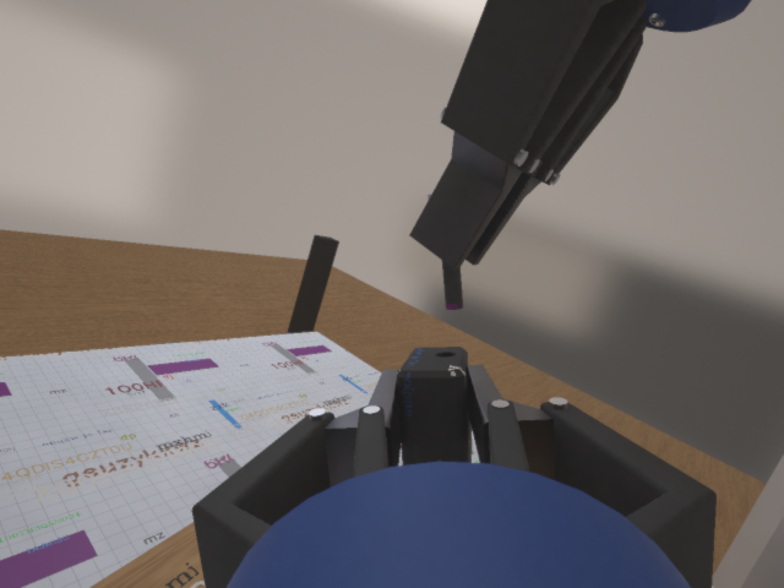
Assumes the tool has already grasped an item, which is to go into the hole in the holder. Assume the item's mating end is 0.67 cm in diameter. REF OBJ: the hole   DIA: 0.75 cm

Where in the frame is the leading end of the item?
(454, 307)
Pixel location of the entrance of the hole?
(445, 354)
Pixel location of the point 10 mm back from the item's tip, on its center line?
(452, 282)
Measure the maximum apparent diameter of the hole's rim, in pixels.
20 px
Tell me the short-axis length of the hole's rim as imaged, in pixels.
5 px
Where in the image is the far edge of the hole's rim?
(445, 351)
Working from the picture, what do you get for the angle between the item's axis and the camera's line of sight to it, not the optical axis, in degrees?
78°
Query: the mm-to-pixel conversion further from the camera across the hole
0.6
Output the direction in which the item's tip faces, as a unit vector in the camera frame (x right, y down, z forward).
[0.10, 0.98, 0.16]
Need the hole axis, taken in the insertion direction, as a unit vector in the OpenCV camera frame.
[0.06, 0.99, 0.10]
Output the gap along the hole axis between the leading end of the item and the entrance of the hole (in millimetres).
16.3 mm
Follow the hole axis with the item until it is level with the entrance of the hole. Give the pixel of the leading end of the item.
(456, 349)
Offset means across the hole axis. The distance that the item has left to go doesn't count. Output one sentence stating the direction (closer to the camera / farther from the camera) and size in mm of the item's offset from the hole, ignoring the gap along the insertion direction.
The item is 6.6 mm farther from the camera.
